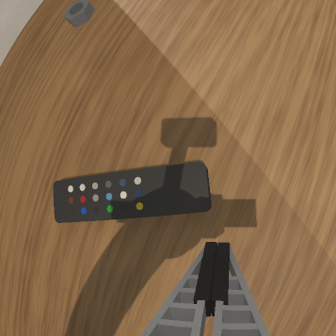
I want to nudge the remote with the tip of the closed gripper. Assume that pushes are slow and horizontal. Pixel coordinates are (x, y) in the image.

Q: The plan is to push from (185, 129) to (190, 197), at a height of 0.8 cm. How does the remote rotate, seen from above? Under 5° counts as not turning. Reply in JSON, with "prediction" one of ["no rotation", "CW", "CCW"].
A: {"prediction": "CW"}

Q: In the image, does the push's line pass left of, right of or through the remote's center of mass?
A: Right of it

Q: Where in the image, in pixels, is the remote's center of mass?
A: (123, 195)

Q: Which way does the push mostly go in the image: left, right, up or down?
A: down
